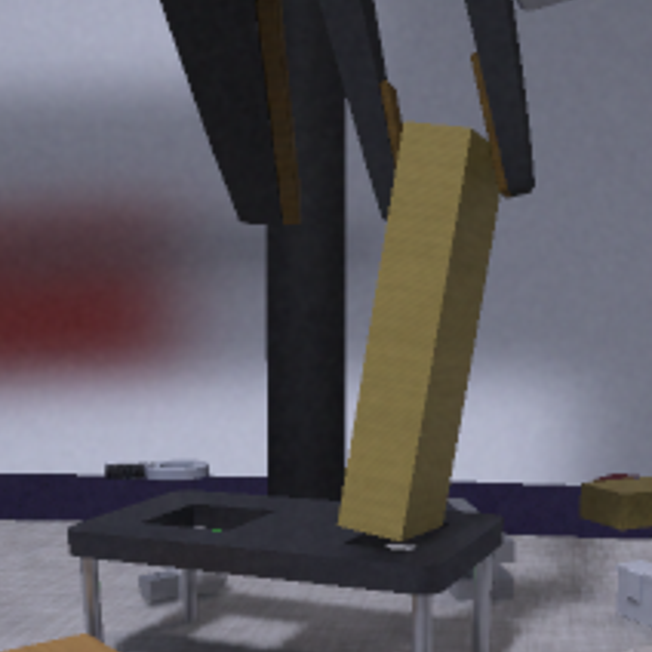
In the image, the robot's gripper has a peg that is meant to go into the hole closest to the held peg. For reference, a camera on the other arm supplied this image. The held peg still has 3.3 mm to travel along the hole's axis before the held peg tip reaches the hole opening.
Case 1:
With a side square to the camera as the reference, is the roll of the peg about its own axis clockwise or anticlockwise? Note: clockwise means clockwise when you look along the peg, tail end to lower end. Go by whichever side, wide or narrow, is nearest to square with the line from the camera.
Clockwise
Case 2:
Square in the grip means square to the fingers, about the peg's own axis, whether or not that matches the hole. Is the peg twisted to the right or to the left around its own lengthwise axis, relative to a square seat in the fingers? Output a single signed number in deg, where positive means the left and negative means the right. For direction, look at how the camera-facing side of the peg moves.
1
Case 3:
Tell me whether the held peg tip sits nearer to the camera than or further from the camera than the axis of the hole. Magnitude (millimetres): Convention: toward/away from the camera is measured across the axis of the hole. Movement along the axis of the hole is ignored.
Unclear from this view: probably between 13.0 mm nearer and 2.0 mm further. I'd look again from closer, or from another side.
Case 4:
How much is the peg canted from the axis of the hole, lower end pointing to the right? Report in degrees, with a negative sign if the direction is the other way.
-9
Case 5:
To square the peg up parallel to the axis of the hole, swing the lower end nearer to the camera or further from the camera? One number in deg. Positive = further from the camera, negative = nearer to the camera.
1
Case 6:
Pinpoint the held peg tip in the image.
(392, 525)
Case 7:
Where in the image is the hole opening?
(399, 533)
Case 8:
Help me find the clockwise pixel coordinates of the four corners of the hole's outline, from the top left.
(343, 543), (390, 518), (451, 523), (410, 550)
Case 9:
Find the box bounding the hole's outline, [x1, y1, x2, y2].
[343, 518, 451, 550]
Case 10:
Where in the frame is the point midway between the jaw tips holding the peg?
(459, 207)
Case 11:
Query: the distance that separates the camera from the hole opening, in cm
27.1 cm
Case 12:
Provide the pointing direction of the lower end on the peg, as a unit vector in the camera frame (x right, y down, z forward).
[-0.16, 0.96, 0.25]
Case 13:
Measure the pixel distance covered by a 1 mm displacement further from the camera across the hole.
0.9
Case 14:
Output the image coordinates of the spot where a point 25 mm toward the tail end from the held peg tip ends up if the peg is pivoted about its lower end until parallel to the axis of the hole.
(392, 426)
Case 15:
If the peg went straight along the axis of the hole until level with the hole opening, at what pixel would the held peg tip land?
(392, 538)
